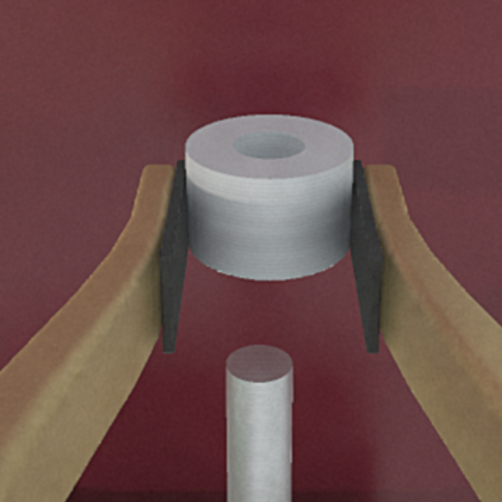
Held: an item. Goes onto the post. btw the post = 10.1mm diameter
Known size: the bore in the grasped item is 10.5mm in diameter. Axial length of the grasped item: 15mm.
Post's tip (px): [259, 363]
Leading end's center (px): [269, 240]
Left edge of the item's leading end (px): [188, 240]
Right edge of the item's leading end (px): [350, 240]
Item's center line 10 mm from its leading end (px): [269, 178]
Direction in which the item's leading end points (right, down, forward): [0.00, 0.94, 0.34]
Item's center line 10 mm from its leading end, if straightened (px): [269, 178]
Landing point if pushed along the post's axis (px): [268, 352]
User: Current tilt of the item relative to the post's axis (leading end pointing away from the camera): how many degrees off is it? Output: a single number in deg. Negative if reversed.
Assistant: 0
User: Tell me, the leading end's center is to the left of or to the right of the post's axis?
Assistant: Right
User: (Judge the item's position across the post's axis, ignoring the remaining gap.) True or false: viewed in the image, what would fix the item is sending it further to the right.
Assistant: False
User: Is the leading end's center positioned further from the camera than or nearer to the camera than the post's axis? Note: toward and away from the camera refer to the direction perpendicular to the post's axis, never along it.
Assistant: Further
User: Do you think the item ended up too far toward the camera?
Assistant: No
